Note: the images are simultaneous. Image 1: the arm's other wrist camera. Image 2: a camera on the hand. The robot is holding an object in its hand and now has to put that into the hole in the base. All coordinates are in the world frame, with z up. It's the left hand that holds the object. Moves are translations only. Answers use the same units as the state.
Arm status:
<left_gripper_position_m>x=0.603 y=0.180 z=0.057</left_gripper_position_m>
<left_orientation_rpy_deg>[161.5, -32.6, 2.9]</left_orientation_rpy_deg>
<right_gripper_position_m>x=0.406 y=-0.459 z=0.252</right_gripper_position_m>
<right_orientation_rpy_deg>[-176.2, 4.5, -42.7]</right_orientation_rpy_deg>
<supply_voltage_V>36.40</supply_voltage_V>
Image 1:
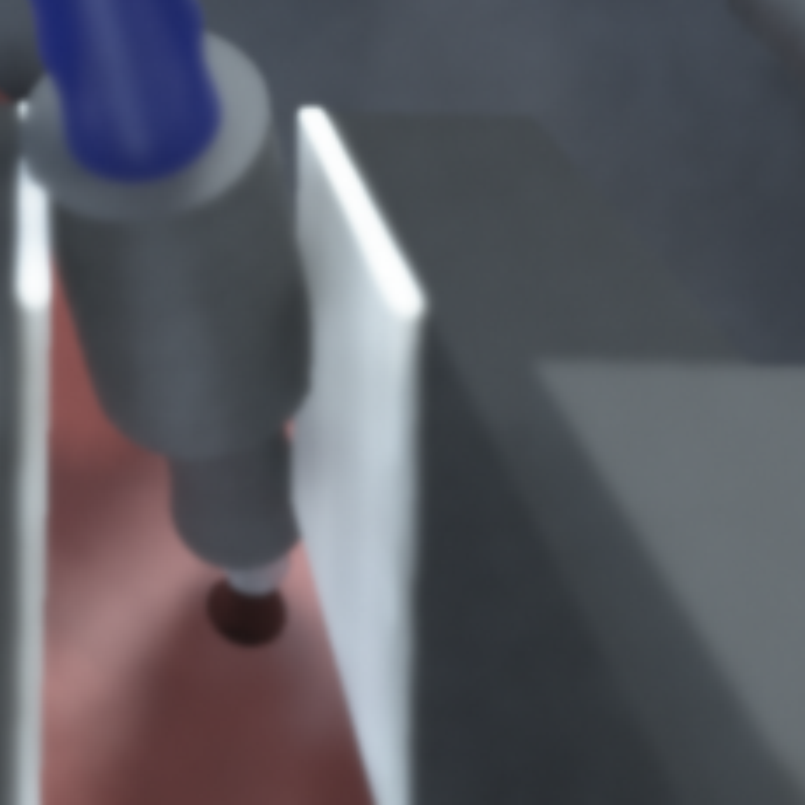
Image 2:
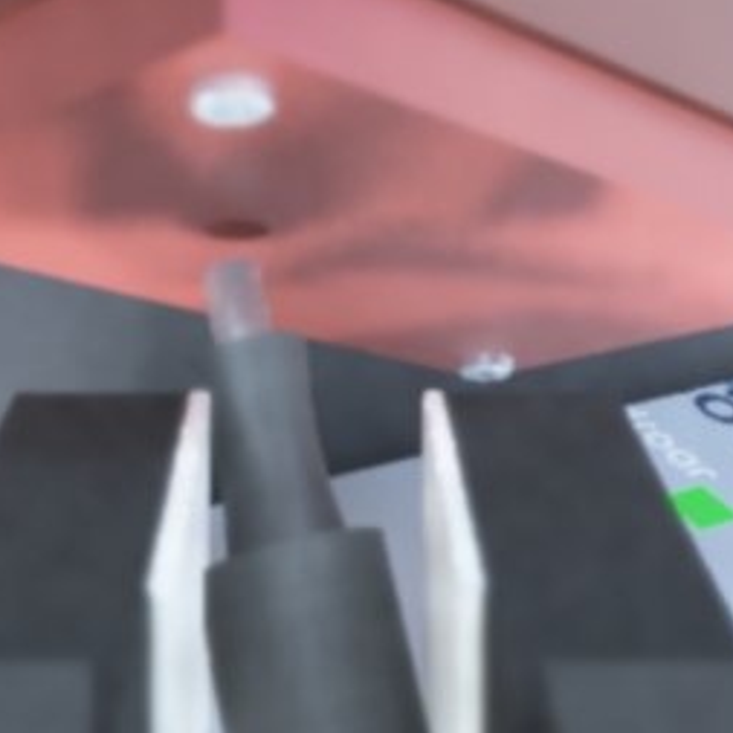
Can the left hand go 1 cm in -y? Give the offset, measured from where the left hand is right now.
x=0.000 y=-0.010 z=0.000
